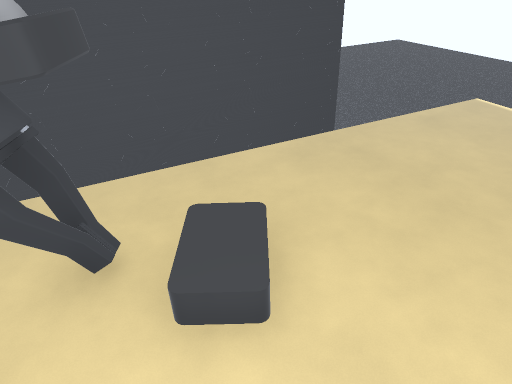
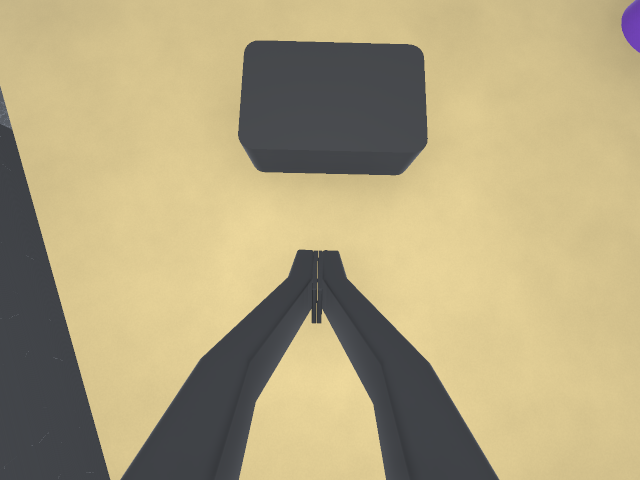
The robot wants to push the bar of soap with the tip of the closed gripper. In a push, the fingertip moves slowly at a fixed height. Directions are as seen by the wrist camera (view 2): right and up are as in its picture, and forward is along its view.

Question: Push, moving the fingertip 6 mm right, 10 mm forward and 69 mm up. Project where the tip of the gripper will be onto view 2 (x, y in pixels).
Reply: (329, 133)

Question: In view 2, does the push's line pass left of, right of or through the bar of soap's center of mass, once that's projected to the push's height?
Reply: Through it

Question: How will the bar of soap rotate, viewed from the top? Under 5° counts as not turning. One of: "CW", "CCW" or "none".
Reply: none
